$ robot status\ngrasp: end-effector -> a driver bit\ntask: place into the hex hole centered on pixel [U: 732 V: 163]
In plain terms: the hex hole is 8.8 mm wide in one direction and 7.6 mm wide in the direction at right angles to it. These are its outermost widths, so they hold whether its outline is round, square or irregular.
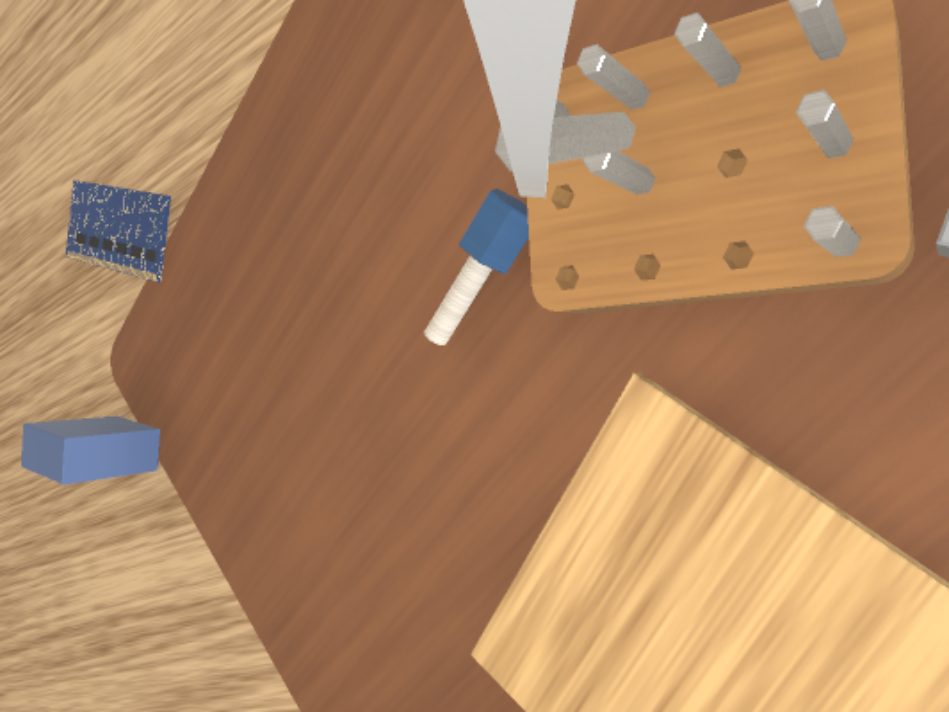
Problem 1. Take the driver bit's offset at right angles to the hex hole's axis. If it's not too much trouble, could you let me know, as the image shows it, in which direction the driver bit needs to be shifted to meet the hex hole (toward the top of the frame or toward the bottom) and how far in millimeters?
Toward the top of the frame, 7.3 mm
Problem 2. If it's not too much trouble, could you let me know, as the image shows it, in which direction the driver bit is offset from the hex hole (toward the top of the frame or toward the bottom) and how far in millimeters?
Toward the bottom of the frame, 7.3 mm
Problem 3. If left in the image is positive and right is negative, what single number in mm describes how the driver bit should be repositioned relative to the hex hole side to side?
-5.7 mm
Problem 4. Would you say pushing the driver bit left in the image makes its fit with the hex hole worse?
Yes
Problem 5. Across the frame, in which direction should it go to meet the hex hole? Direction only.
right
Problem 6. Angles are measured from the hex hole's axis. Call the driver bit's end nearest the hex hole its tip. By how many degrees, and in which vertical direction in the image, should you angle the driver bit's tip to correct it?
18° down
